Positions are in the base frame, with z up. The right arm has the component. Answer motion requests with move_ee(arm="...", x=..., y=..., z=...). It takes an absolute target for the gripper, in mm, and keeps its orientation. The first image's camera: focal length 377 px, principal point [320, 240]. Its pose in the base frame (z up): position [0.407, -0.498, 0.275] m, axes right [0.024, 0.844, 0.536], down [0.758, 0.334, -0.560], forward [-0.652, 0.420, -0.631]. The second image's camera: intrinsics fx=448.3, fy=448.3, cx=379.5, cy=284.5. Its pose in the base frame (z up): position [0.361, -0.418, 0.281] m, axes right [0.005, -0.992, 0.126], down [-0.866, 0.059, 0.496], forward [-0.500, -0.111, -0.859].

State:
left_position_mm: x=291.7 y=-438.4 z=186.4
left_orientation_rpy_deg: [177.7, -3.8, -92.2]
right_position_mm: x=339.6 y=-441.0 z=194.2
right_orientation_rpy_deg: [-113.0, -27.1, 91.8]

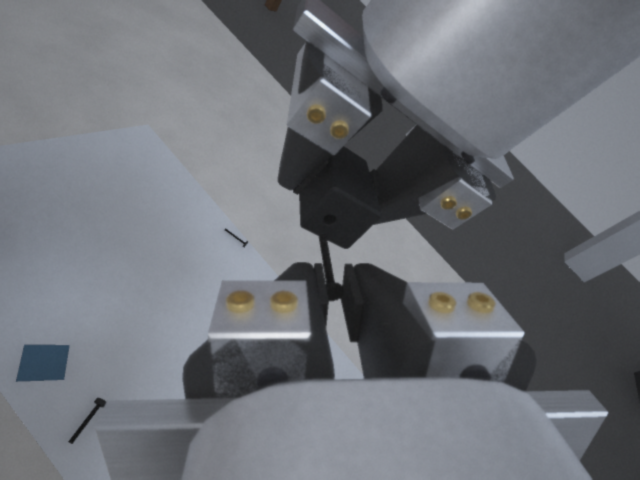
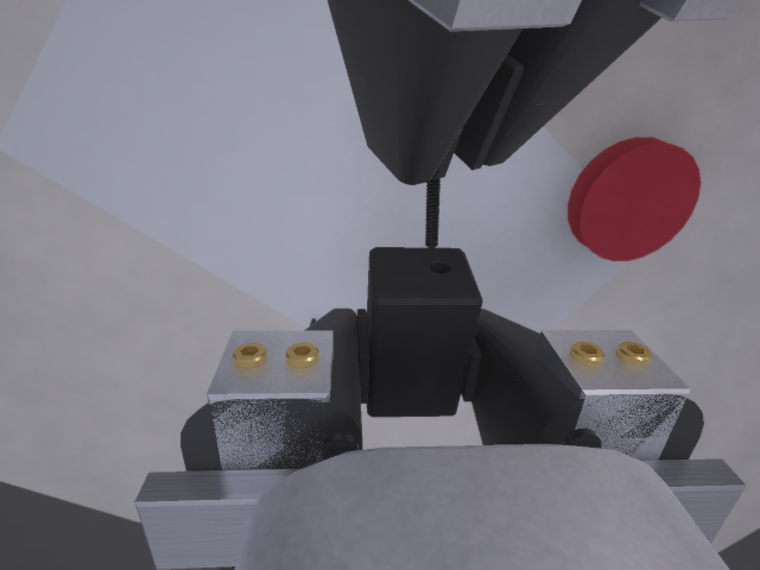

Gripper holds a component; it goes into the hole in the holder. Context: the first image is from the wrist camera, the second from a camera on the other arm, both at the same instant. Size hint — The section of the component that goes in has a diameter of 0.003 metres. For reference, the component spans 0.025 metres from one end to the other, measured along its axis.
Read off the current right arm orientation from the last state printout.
[-113.0, -27.1, 91.8]
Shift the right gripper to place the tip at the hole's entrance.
move_ee(arm="right", x=337.0, y=-441.7, z=200.0)
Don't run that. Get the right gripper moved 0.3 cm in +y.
move_ee(arm="right", x=339.6, y=-438.0, z=194.2)
